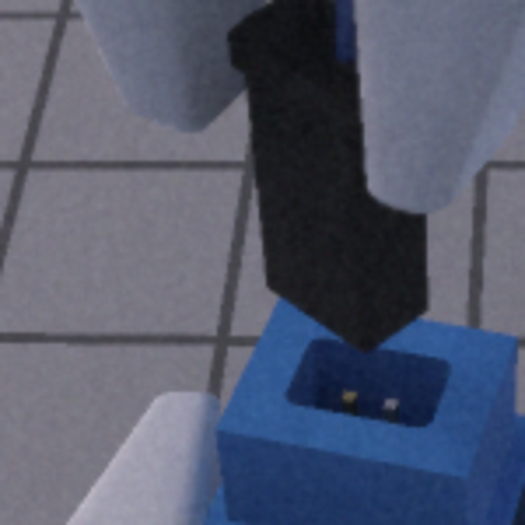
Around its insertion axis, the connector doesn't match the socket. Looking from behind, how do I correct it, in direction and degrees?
Counter-clockwise by 29°
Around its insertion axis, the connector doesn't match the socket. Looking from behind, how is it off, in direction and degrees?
Clockwise by 29°
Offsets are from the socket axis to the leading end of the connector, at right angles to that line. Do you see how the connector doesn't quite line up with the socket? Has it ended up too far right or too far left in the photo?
It's ended up too far left.
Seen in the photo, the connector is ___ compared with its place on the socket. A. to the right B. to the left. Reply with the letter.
B
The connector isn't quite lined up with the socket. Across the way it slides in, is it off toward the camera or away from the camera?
toward
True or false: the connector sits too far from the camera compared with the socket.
False
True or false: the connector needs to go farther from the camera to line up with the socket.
True
